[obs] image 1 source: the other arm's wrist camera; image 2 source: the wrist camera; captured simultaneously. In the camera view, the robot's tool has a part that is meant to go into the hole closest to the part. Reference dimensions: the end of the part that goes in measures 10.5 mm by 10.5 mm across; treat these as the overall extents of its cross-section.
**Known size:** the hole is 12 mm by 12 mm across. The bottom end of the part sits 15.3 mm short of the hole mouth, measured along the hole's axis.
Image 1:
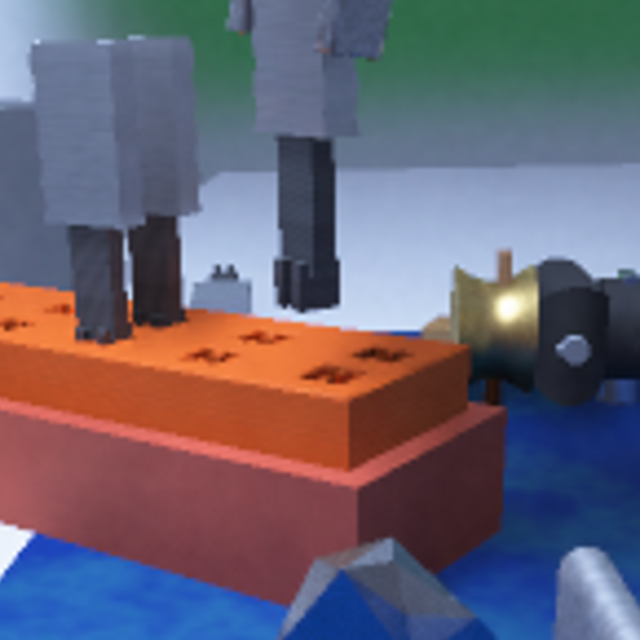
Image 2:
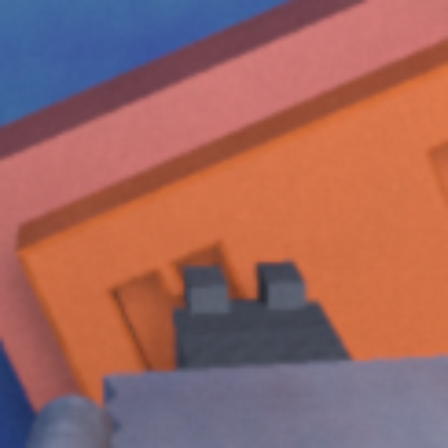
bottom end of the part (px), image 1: x=307, y=306
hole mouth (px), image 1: x=332, y=374
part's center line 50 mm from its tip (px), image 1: x=303, y=64
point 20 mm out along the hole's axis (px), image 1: x=331, y=285
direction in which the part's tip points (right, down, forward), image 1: [0.04, 0.92, 0.40]
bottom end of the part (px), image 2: x=239, y=316
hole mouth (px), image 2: x=188, y=321
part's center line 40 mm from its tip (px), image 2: x=284, y=429
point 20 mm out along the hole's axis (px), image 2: x=202, y=367
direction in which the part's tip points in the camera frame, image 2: [-0.11, -0.26, 0.96]
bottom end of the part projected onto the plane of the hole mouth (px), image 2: x=227, y=284
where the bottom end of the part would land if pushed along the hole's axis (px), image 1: x=308, y=373

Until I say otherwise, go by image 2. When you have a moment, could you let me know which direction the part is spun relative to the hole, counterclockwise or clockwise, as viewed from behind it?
Clockwise

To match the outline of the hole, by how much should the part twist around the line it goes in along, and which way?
Anticlockwise, 21.1°.

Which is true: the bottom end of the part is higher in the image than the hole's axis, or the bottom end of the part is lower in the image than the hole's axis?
higher
